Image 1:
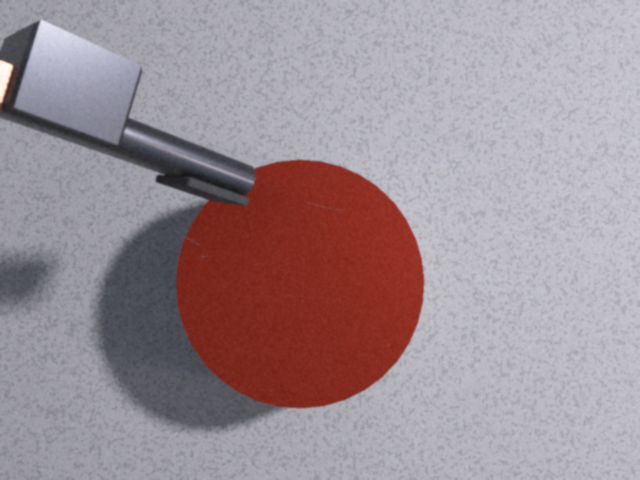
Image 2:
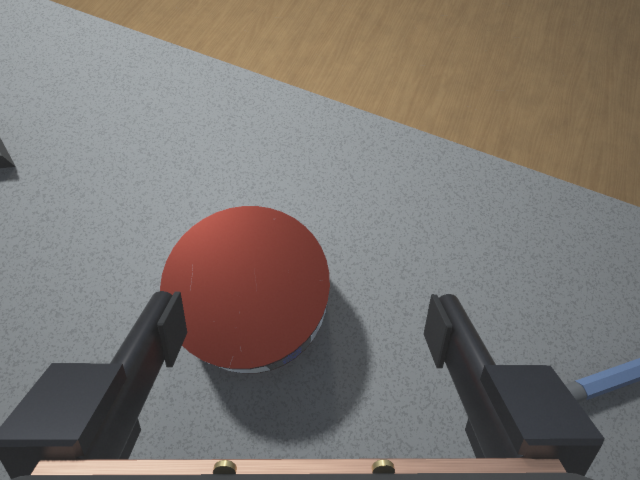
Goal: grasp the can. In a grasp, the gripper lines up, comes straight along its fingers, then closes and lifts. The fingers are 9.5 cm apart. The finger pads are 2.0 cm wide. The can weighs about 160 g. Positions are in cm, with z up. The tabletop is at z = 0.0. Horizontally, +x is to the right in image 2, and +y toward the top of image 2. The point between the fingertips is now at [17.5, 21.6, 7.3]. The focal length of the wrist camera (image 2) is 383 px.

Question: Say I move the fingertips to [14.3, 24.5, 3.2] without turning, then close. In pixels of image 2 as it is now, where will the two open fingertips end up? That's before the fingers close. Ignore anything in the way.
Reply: [153, 273] and [338, 275]

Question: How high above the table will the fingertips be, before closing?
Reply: 3.2 cm

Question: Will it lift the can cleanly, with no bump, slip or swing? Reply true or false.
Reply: true
